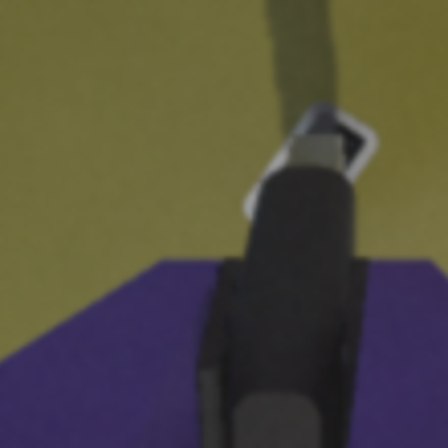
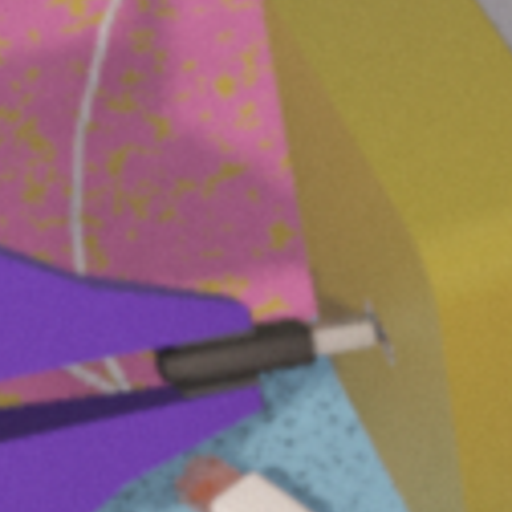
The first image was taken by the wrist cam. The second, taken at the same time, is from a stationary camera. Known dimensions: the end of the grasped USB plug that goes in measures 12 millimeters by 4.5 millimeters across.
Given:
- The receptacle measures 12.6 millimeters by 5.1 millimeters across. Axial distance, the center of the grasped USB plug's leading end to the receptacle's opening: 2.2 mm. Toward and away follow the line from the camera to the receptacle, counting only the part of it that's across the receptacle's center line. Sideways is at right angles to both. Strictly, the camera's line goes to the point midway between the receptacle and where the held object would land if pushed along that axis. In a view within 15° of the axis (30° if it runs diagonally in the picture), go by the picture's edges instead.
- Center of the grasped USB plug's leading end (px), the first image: (318, 195)
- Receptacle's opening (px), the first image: (309, 175)
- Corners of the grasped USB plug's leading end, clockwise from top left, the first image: (291, 134), (342, 133), (345, 254), (295, 254)
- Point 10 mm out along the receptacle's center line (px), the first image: (282, 225)
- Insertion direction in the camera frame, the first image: [0.16, -0.34, 0.93]
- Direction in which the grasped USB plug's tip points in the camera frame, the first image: [0.00, -0.35, 0.94]
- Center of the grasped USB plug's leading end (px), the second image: (367, 329)
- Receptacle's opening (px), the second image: (379, 331)
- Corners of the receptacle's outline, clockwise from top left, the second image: (366, 301), (389, 342), (392, 362), (369, 320)
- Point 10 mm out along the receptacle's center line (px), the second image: (329, 348)
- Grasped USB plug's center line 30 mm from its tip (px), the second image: (210, 356)
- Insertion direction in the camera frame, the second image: [0.92, -0.33, 0.22]
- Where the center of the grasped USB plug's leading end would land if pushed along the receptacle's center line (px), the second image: (378, 325)
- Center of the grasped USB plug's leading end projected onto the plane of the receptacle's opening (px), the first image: (324, 184)
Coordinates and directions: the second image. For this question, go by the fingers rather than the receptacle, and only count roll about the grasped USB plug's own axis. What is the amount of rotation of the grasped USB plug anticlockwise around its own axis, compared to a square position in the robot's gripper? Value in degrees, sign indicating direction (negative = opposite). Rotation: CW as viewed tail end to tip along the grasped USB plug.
0.0
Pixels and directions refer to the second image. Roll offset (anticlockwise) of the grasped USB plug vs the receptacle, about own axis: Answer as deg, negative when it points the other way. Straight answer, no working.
33.2
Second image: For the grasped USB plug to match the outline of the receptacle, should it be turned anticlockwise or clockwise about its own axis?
Clockwise
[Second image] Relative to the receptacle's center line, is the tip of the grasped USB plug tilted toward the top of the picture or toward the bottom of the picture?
Down
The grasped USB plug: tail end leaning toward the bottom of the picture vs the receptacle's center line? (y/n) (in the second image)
No
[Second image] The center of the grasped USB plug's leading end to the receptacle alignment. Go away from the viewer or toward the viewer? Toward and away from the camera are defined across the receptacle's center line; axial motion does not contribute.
Away
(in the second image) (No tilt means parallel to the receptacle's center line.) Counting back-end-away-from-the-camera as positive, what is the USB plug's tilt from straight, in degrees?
-2.2 degrees
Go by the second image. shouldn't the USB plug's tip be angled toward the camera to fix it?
yes
